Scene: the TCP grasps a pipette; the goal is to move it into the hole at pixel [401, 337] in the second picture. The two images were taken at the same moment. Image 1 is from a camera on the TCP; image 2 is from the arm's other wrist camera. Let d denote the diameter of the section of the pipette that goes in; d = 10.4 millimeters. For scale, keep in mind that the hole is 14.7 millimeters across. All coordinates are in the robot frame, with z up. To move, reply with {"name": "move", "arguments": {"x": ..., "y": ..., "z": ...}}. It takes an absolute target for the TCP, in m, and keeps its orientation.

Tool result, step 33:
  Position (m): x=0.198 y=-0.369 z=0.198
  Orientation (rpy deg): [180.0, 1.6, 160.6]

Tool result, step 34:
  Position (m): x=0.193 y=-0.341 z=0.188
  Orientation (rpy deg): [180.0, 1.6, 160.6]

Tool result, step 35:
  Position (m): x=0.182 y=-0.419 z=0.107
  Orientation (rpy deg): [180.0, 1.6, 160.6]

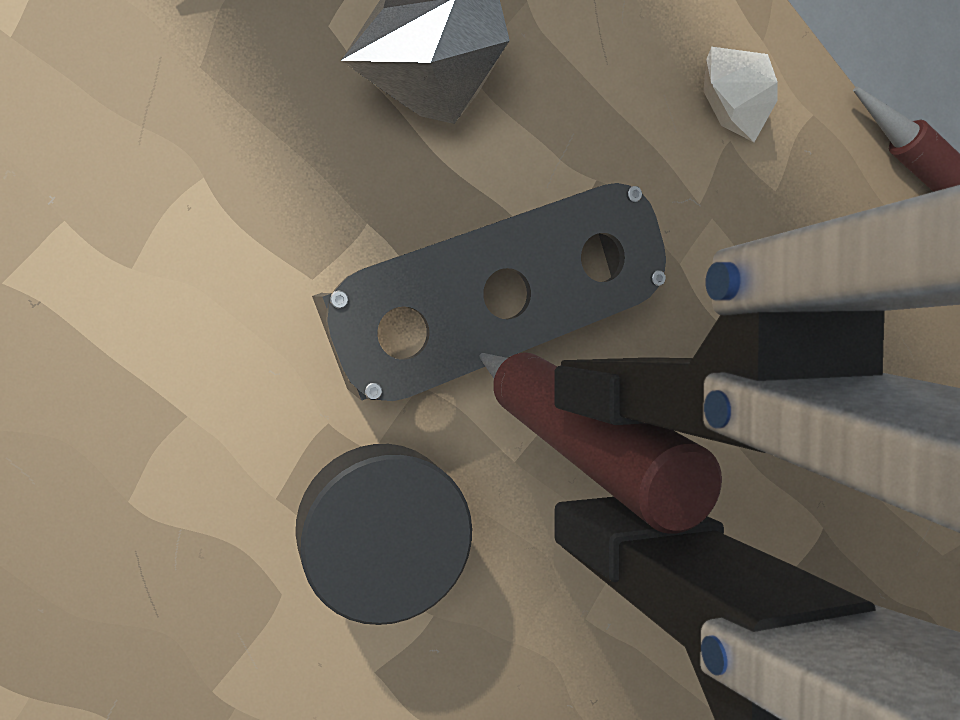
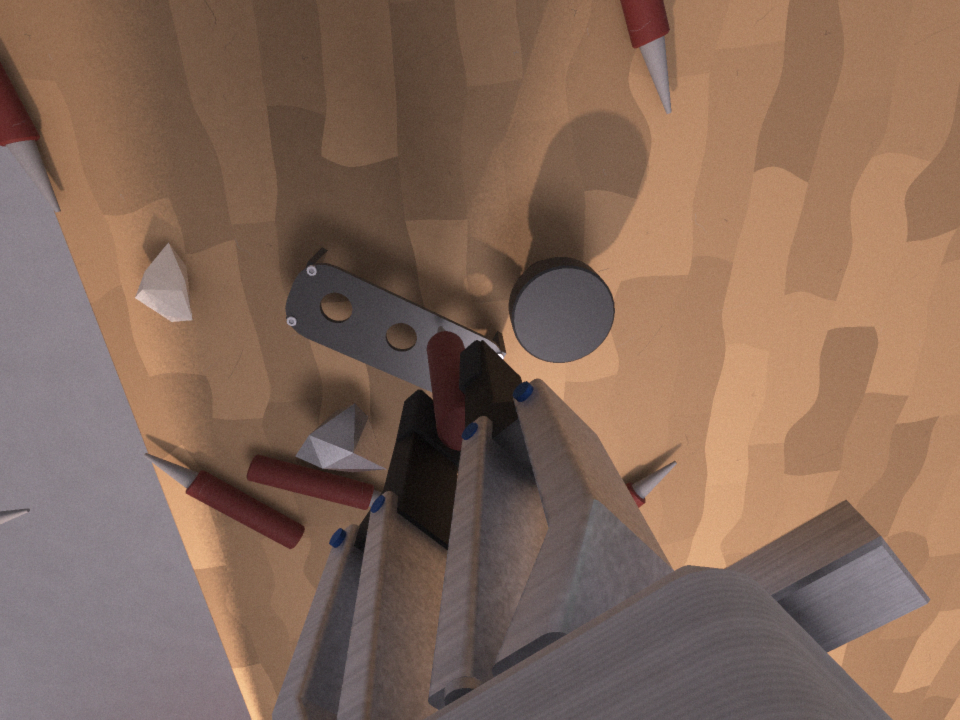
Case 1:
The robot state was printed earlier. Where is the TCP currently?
x=0.182 y=-0.419 z=0.107
